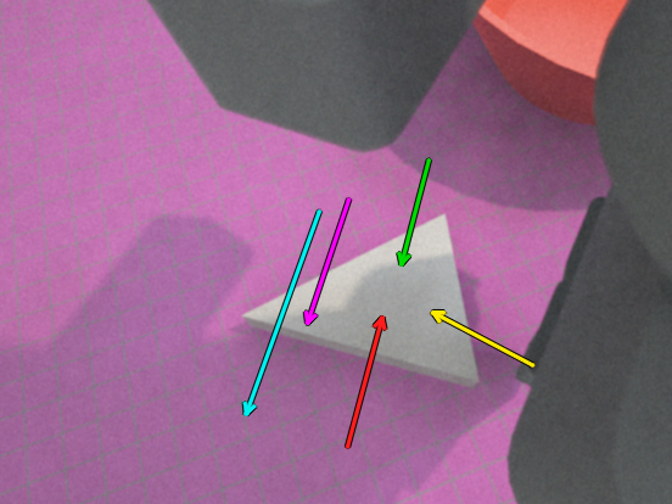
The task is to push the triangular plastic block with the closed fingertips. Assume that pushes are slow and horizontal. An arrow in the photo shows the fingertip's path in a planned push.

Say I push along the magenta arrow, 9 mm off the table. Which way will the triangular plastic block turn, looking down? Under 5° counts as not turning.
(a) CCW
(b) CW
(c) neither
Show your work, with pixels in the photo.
The push goes from [348, 199] to [307, 322].
In the photo, it goes mostly down.
The center of mass is at [387, 305].
The push's line passes left of the center of mass.
Pushing down, left of the center of mass, turns it counterclockwise.
Answer: a
